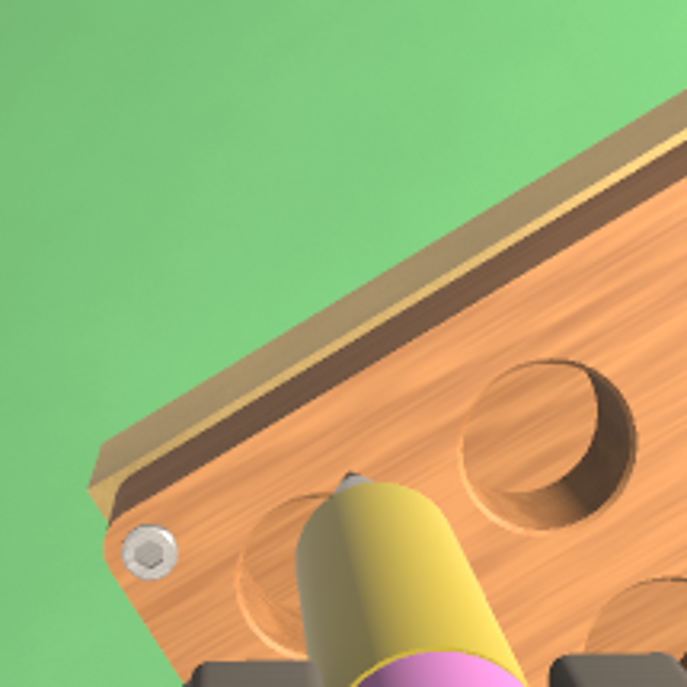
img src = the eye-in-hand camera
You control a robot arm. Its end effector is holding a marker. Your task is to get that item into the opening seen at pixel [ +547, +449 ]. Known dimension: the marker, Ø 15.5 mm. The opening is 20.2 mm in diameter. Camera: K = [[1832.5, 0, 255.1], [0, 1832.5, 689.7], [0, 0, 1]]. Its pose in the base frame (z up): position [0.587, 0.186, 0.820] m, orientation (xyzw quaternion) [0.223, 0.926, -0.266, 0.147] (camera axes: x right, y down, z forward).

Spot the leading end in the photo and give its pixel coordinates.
(350, 478)

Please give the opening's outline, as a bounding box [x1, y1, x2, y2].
[463, 365, 631, 530]

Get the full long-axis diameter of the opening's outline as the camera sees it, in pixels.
172 px

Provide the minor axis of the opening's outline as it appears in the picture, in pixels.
162 px

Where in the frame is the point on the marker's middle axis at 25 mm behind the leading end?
(367, 531)

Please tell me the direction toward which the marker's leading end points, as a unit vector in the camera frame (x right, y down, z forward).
[-0.02, -0.32, 0.95]

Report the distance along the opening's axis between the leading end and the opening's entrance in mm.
10.3 mm

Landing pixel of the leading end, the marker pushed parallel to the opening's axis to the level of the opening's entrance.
(345, 459)

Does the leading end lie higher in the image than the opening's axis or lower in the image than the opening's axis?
lower

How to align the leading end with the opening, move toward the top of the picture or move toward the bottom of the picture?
up

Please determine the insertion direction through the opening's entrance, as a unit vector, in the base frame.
[0.00, -0.78, -0.63]

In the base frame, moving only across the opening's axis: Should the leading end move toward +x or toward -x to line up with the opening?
-x

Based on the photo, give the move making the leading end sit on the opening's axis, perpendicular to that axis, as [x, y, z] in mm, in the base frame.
[-21.3, 7.1, -8.9]
